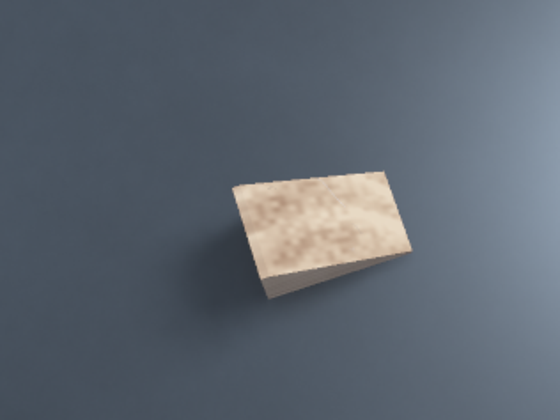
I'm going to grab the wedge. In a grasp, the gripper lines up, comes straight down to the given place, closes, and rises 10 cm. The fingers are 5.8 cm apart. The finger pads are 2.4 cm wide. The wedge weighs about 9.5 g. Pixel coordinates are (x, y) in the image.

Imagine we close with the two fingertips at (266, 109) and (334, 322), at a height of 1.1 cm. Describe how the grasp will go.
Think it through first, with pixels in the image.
Way in: clear.
The fingers overlap it by 2.1 cm from their tips.
Width at the pads: 2.2 cm
Once gripped, the pads press on it head-on.
Weight: about 9.5 g
Center of mass: (306, 233), 0.1 cm horizontally from the middle of where it's gripped
The pads can hold that.
Answer: It's held firmly, and lifts cleanly.
